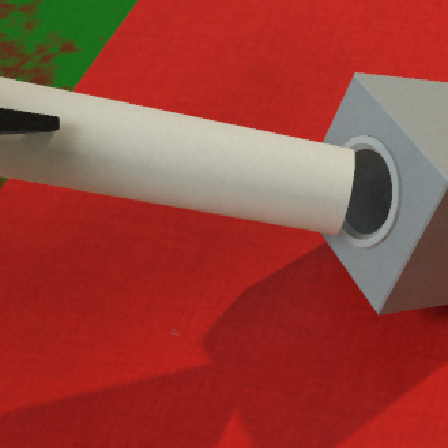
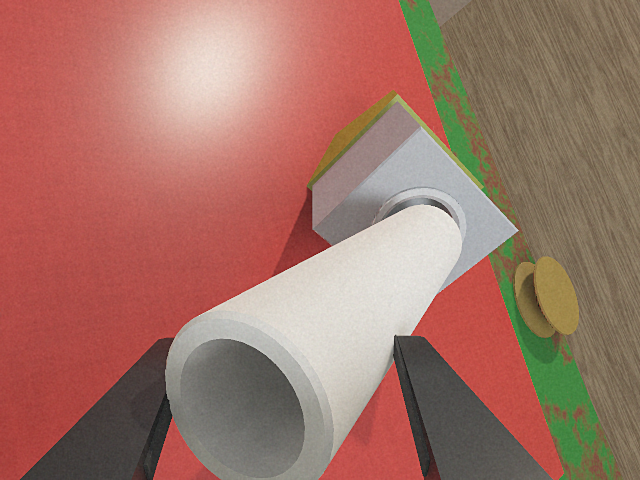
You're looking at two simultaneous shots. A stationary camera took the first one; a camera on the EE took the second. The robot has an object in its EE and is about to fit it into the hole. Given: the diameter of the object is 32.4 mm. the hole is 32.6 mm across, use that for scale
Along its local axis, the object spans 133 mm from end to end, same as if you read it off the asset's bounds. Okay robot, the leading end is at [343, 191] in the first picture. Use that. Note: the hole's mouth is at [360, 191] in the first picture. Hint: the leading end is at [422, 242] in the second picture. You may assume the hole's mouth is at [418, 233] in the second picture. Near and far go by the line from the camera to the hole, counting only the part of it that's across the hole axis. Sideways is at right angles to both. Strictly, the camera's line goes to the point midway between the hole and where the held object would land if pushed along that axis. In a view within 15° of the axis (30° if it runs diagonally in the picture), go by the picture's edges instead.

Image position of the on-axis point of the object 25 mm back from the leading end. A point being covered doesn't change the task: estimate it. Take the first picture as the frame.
[276, 179]

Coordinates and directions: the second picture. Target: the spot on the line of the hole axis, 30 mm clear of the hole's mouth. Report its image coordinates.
[435, 268]

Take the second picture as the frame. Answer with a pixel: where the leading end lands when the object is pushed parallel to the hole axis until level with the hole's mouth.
[418, 233]

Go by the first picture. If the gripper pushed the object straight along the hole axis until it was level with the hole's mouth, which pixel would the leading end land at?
[360, 191]

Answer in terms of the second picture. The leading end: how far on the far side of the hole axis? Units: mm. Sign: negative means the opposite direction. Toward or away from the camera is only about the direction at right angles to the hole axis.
0

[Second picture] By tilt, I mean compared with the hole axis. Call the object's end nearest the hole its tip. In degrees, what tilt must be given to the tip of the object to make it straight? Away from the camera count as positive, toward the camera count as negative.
-26°

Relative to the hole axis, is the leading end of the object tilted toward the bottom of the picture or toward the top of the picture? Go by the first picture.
down
